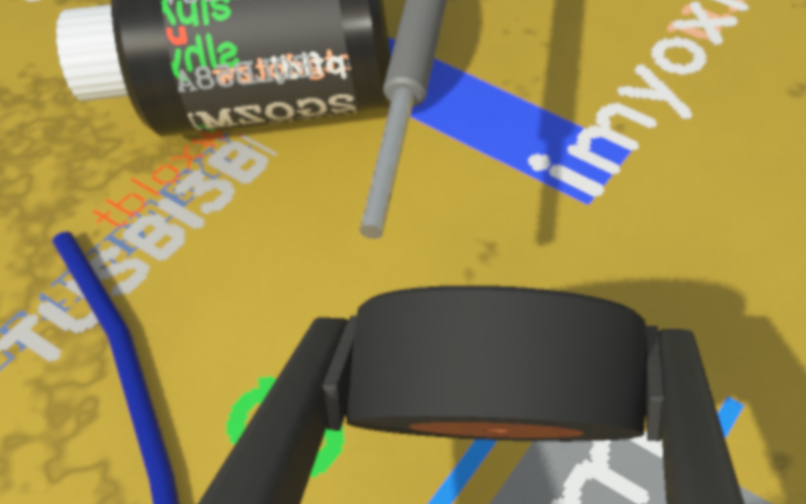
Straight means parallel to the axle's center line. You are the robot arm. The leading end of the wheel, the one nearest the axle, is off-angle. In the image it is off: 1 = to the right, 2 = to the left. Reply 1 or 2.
2

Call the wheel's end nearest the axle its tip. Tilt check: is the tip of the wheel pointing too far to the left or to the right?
left

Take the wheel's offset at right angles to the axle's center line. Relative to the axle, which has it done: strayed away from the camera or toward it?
away

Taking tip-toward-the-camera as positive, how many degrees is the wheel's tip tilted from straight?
21.0 degrees

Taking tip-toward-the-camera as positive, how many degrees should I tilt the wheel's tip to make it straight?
-21.0 degrees

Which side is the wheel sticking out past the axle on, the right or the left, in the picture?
right

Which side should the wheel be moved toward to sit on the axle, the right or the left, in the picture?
left

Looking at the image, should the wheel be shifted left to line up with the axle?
Yes
